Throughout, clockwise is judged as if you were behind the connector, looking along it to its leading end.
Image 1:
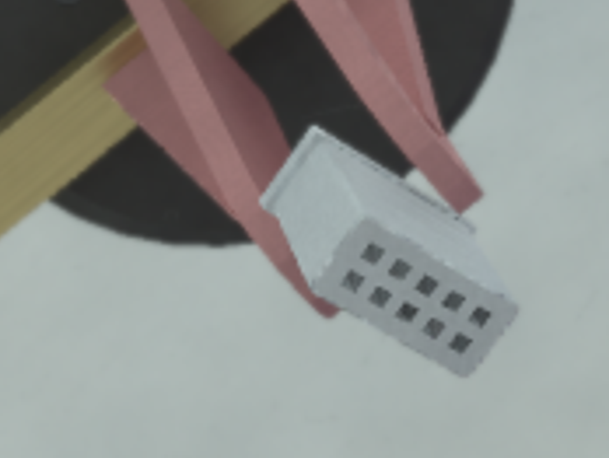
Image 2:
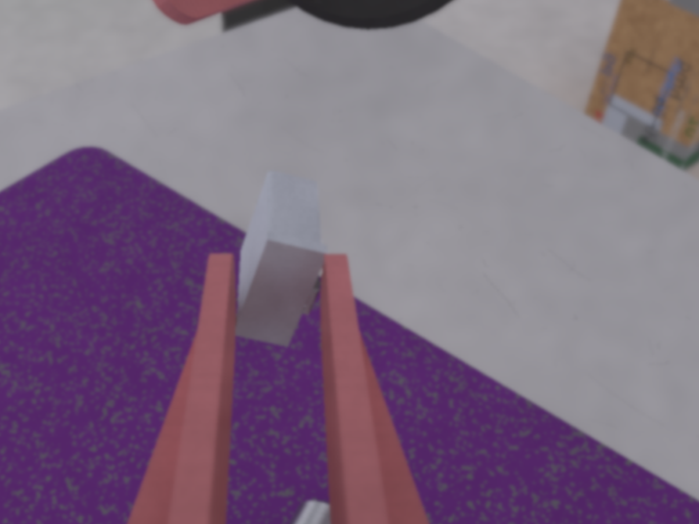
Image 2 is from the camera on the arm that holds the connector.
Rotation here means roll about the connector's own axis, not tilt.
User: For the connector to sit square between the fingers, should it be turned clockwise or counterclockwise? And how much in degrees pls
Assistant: Counterclockwise, 16.6°
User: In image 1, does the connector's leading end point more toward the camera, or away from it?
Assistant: Toward
